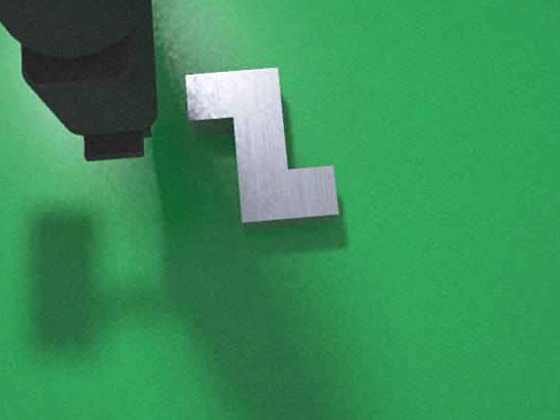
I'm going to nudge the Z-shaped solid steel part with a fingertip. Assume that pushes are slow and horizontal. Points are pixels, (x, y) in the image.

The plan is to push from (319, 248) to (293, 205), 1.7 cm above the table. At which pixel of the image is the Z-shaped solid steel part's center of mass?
(260, 150)

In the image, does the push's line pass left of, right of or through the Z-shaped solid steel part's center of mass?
Through it

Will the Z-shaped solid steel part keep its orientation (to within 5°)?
Yes
